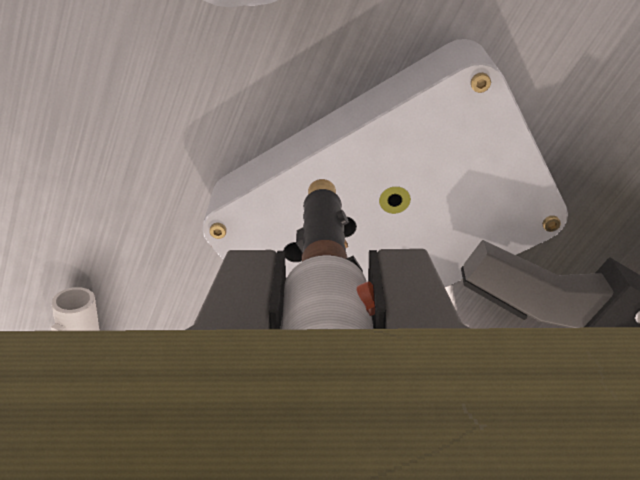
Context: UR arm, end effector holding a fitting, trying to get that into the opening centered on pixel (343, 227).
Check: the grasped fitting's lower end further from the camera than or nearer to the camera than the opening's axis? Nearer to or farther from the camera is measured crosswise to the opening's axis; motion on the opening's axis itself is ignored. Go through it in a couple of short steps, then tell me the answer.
Leading end at (321, 190), opening at (343, 227)
Gap along the axis ≈ 23.0 mm
Pushed straight in, it lands at (321, 147)
Its miss has a component of 80.1 px nearer to the camera
Scale that way ≈ 3.23 px/mm
Offset = 80.1 / 3.23 = 24.8 mm
Answer: nearer

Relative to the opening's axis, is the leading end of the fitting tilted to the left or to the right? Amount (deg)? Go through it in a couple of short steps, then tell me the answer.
Leading end at (321, 190)
30 mm back along its center line: (324, 265)
If it were straight, that would be at (322, 268)
The difference has a component of 2.9 px to the right
At about 5.29 px/mm, that's 2.9 / 5.29 = 0.5 mm
Its back end leans asin(0.5 / 30) = 1° that way, so its leading end points to the left
Answer: 1° left

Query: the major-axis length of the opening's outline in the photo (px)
26

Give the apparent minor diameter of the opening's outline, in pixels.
22

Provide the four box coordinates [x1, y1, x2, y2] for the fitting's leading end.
[308, 178, 335, 202]

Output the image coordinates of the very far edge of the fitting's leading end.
(322, 203)

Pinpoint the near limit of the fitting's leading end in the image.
(321, 178)

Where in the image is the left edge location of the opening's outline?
(330, 227)

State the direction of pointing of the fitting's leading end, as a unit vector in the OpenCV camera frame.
[-0.02, -0.54, 0.84]
